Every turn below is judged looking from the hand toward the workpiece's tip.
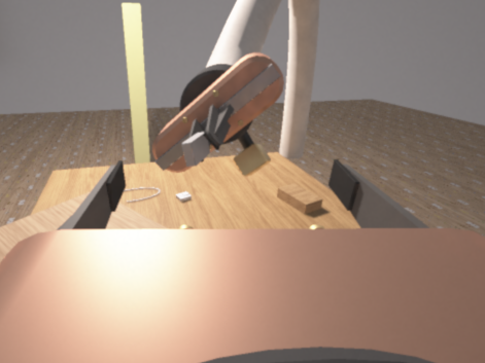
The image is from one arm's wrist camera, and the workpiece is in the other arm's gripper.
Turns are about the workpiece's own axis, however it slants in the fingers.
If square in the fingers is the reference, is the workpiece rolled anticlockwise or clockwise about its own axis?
anticlockwise

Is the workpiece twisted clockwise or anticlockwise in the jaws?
anticlockwise
